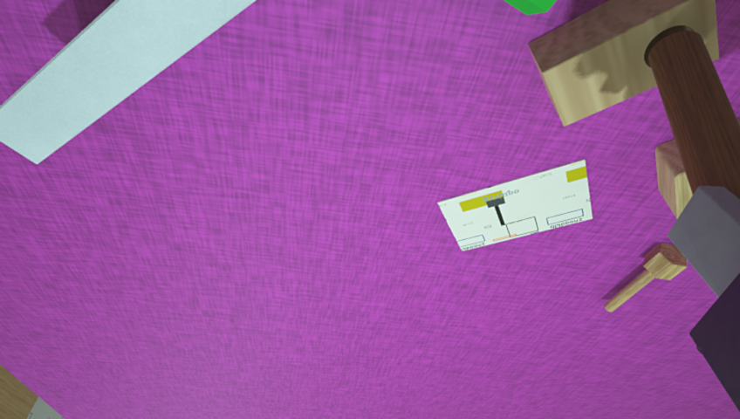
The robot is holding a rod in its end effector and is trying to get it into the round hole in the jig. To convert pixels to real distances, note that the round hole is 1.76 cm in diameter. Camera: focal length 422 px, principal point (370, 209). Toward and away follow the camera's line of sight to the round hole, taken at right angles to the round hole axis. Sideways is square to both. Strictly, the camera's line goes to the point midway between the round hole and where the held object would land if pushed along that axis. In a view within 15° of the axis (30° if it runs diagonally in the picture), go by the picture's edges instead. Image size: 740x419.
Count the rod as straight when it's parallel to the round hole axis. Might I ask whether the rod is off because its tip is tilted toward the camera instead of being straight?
Yes

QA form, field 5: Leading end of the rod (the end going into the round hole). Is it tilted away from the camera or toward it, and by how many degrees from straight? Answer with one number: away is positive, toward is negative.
-4°

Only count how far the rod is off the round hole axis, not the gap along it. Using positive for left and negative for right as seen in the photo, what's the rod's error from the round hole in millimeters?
-0.8 mm

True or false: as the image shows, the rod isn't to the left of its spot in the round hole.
True

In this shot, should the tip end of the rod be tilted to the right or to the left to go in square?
It should be tilted to the left.
